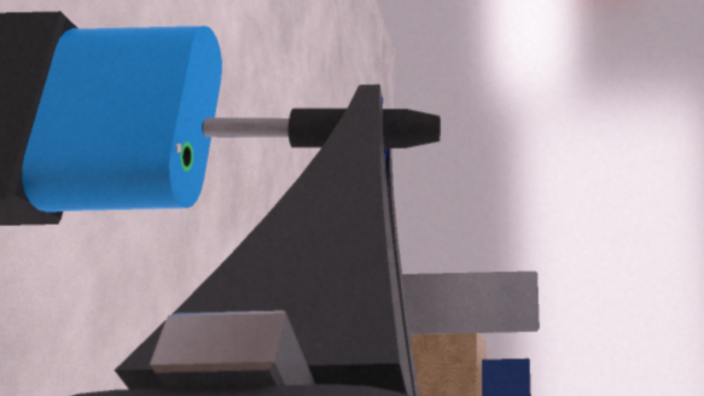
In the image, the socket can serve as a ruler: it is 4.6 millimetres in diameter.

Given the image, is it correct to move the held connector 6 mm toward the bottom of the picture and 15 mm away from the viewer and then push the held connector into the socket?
Yes. It's already straight, so go ahead.
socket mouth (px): [186, 156]
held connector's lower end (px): [204, 127]
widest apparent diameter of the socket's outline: 21 px
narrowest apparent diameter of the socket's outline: 9 px
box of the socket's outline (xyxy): [182, 146, 191, 166]
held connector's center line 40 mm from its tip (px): [401, 128]
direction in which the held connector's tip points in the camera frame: [-1.00, -0.01, -0.03]
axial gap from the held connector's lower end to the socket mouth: 10 mm
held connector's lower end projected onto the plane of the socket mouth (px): [155, 128]
